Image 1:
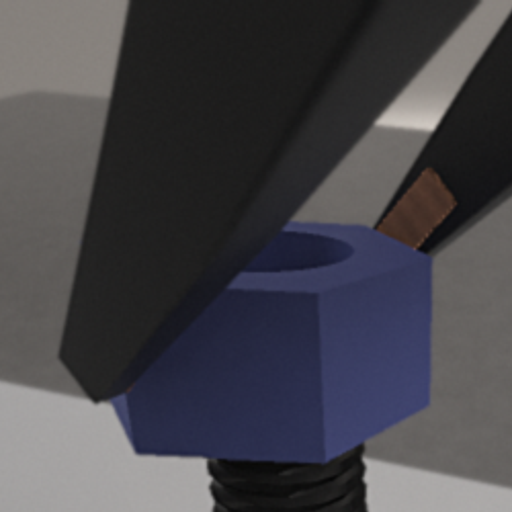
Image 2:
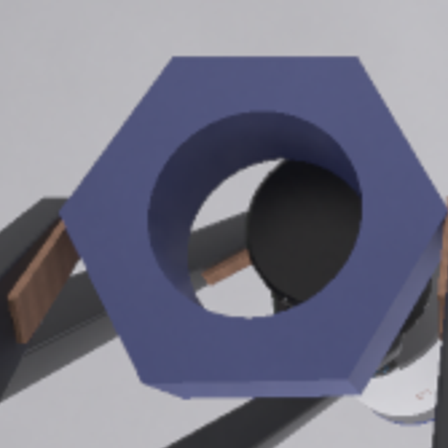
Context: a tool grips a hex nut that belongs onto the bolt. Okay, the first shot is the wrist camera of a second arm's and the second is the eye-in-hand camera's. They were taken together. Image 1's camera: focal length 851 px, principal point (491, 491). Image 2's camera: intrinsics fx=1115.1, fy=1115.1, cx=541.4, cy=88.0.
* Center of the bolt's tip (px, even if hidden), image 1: (280, 388)
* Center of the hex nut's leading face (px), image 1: (268, 400)
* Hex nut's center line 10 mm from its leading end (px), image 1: (261, 314)
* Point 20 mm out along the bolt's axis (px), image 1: (264, 218)
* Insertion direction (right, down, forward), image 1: [-0.03, 0.87, 0.49]
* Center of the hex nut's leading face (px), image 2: (281, 248)
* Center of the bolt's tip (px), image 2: (330, 223)
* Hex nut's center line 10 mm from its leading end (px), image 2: (267, 227)
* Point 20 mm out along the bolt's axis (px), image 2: (301, 175)
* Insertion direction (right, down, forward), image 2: [-0.04, 0.34, 0.94]
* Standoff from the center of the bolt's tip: 0.9 mm
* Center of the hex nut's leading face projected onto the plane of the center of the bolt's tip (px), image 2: (283, 249)
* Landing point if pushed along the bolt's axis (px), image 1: (269, 407)

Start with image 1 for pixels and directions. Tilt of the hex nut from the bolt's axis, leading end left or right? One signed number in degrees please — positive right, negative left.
-1

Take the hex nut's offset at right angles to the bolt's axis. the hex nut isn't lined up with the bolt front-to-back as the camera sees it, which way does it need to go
back, away from the camera

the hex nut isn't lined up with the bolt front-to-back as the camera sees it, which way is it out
forward, toward the camera

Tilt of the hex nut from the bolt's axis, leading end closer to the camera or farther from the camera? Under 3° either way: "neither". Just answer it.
neither

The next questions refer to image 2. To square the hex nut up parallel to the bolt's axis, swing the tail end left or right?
Left

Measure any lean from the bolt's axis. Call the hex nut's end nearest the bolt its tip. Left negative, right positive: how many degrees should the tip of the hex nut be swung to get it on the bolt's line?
2°

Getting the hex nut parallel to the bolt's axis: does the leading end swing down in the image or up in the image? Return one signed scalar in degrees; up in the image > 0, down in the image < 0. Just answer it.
0

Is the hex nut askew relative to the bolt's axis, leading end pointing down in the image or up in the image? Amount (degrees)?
0°
